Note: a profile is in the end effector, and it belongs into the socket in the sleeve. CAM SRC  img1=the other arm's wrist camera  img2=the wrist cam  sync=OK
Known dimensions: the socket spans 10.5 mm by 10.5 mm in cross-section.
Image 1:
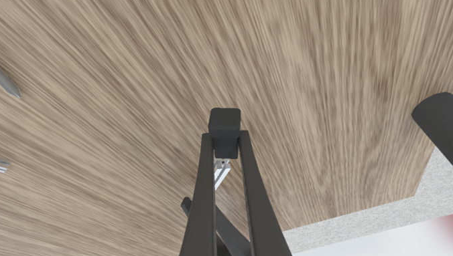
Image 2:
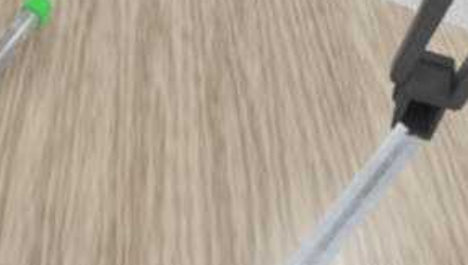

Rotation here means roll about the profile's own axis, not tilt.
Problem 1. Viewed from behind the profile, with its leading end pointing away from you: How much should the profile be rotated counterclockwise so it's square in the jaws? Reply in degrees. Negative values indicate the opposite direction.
20

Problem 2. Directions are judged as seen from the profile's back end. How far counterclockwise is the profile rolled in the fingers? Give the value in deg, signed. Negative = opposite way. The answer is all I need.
-20

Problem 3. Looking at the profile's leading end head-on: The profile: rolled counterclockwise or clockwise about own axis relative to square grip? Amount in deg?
Counterclockwise, 20 degrees

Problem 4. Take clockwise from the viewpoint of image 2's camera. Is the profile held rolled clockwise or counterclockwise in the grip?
Clockwise
